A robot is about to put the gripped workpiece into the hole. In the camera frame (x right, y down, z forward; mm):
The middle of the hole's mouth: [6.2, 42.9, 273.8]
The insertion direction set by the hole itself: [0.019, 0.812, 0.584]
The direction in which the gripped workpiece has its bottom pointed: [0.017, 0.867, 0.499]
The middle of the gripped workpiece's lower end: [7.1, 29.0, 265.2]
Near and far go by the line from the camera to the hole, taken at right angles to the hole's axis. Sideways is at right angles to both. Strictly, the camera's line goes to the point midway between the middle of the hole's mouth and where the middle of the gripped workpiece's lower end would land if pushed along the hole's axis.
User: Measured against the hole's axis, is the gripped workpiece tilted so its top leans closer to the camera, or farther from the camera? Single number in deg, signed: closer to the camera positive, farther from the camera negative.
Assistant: -6
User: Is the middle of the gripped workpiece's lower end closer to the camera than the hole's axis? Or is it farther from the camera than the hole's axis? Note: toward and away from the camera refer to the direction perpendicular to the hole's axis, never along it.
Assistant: farther
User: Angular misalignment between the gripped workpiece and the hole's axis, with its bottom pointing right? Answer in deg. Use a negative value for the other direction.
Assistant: 0
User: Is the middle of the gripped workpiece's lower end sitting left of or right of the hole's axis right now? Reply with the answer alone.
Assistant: right
